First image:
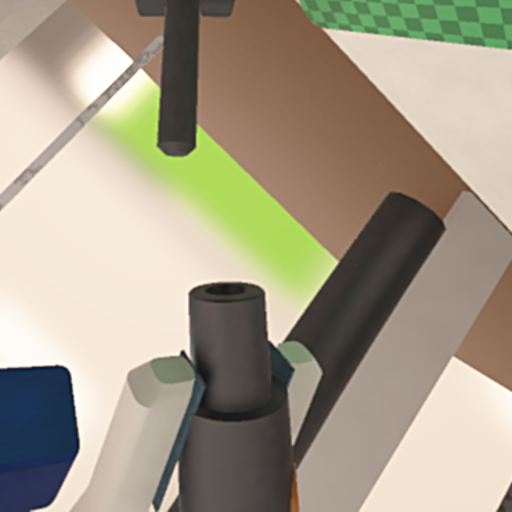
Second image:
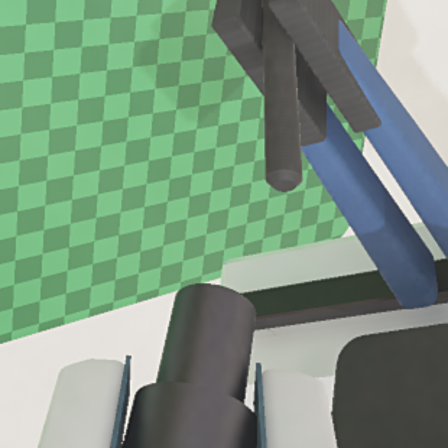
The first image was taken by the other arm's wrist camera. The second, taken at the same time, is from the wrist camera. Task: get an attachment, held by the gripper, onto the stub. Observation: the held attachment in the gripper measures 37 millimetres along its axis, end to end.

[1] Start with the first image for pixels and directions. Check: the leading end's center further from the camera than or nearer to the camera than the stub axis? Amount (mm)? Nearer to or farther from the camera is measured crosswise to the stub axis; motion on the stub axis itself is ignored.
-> Further, 6.4 mm
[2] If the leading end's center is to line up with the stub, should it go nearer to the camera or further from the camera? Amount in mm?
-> Nearer, 6.4 mm
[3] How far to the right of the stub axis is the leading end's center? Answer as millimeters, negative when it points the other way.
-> 7.5
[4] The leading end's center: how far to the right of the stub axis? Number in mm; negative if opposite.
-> 7.5
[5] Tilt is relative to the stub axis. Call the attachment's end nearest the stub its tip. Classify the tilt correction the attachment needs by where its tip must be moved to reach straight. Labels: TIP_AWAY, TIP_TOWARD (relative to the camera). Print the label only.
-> TIP_AWAY
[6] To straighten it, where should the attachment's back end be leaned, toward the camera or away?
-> It should be leaned toward the camera.
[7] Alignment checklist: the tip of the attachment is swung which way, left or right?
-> left
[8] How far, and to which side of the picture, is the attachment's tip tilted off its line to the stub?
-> 3.7° to the left
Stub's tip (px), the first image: (176, 154)
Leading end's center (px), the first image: (226, 289)
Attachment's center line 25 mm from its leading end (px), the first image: (237, 498)
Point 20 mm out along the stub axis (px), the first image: (169, 311)
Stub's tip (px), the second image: (284, 186)
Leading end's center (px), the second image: (215, 304)
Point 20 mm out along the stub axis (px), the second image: (290, 329)
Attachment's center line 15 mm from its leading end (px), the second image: (192, 435)
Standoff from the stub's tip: 17.7 mm
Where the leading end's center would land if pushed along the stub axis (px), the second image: (219, 179)
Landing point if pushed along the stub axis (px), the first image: (226, 164)
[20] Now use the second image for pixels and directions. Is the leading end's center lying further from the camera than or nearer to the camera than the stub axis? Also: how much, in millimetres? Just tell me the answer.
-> Nearer, 1.5 mm
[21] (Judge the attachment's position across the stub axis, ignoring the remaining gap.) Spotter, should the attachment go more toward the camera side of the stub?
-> No
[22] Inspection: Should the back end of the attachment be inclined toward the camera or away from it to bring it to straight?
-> The back end should be inclined 6.0° away from the camera.
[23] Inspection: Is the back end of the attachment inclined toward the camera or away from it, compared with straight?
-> The back end is inclined 6.0° toward the camera.
